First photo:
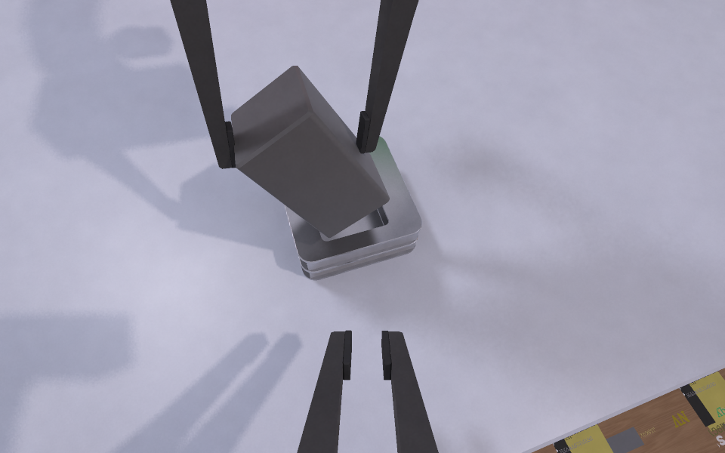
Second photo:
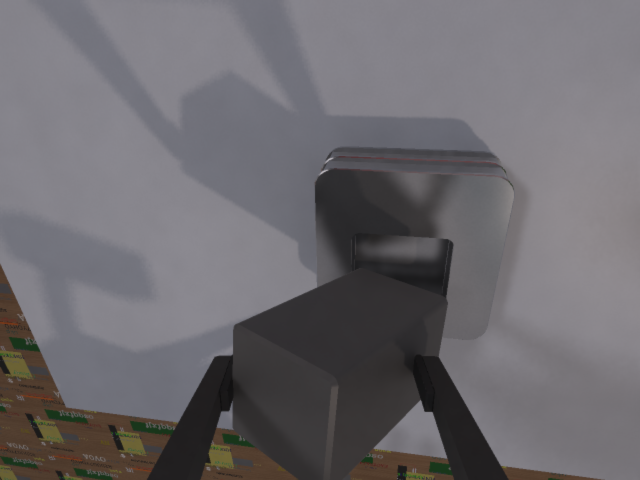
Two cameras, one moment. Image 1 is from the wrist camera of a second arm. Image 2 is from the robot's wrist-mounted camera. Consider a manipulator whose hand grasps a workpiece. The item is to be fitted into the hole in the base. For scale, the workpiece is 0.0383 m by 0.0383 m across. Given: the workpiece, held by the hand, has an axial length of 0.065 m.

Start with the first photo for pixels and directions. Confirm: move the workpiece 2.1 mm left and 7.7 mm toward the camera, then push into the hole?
Not yet. That move goes the wrong way. Swing the workpiece's tail end 31° right and 3° toward the camera, pivoting on its tip. Shift the workpiece 2.1 mm left and 7.7 mm away from the camera. Then guide it straight in.
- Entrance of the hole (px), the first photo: (346, 204)
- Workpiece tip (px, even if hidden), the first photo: (350, 195)
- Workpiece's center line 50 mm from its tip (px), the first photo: (290, 136)
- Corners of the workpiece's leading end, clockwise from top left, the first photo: (317, 190), (369, 155), (389, 201), (330, 237)
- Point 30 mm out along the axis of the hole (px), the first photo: (346, 173)
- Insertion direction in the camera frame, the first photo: [-0.02, 0.47, 0.88]
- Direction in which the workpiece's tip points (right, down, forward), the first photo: [0.50, 0.44, 0.74]
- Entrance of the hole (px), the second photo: (399, 278)
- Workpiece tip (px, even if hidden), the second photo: (395, 325)
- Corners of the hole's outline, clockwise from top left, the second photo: (351, 232), (454, 239), (442, 320), (350, 311)
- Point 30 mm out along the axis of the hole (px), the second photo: (396, 324)
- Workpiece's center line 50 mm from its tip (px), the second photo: (311, 384)
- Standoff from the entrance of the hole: 21.1 mm
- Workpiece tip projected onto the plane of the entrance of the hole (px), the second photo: (397, 293)
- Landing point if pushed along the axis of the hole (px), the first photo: (350, 215)
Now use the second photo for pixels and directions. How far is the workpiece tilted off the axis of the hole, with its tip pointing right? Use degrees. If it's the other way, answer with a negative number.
+29
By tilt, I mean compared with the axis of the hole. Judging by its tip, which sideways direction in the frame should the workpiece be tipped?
Left
